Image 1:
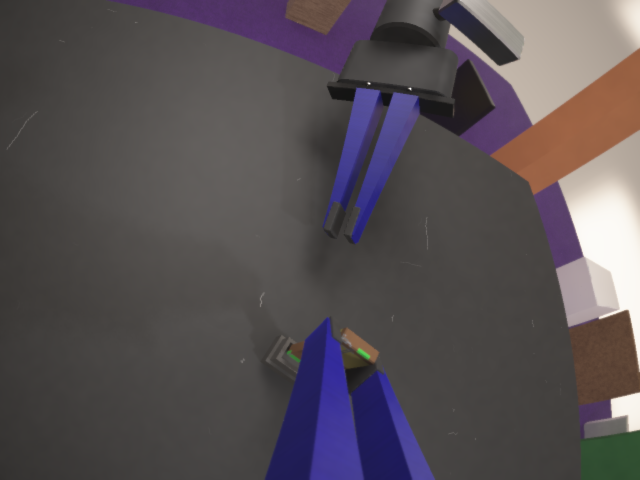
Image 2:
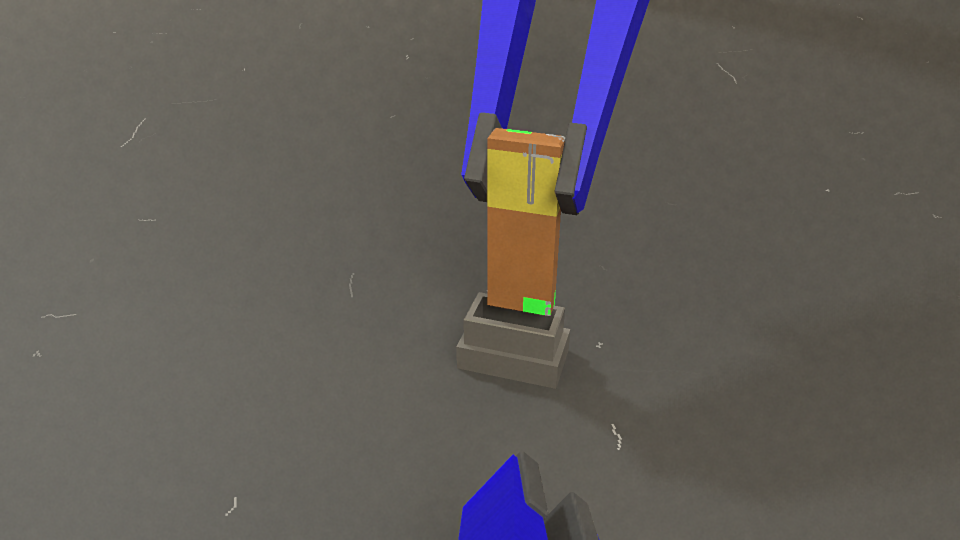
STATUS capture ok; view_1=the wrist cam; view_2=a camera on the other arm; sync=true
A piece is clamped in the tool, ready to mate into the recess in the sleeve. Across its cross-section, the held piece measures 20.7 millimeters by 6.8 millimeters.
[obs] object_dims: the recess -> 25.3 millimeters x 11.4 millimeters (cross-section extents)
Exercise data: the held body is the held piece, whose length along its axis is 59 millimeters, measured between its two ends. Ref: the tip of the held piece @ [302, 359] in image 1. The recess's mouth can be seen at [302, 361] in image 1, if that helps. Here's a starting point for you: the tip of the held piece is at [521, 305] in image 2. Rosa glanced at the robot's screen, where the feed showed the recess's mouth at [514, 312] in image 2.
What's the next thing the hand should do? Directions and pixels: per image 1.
It's lined up and straight, so slide it straight in.
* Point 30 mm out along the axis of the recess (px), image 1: [327, 356]
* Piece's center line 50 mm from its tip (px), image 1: [350, 348]
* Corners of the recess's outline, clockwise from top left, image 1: [290, 342], [322, 365], [314, 380], [281, 357]
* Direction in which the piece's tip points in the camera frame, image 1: [-0.49, 0.39, 0.78]
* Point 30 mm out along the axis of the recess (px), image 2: [517, 234]
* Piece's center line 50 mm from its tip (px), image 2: [525, 165]
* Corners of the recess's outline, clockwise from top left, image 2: [482, 296], [556, 309], [549, 330], [472, 316]
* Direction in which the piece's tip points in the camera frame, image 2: [0.01, 0.83, 0.56]
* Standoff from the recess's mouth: 3.4 mm
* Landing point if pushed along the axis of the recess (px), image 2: [520, 314]
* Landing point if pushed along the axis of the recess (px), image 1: [299, 359]
